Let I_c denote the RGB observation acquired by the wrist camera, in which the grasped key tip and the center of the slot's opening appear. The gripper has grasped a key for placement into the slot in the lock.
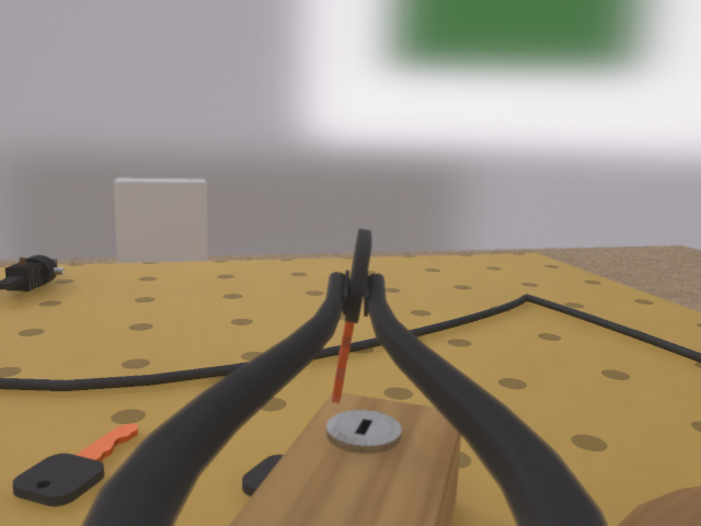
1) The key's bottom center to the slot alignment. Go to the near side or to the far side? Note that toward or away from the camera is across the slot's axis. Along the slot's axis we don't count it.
near side
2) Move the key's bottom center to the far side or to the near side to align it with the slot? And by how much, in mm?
near side, 3.7 mm
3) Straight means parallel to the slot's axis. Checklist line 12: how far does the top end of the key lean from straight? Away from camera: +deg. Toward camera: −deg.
-5°
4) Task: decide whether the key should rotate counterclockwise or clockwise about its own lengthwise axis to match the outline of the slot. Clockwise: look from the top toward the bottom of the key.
clockwise
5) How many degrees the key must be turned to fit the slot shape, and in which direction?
15° clockwise
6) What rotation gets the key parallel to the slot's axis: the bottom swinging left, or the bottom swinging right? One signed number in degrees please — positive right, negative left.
+8
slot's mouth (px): [363, 426]
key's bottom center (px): [335, 400]
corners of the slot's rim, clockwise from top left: [363, 418], [373, 420], [364, 435], [354, 433]
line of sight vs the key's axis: 61°
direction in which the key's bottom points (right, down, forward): [-0.16, 0.94, 0.29]
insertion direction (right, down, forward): [-0.03, 0.98, 0.22]
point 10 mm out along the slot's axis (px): [365, 392]
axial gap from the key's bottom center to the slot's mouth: 5.5 mm
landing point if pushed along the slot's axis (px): [335, 419]
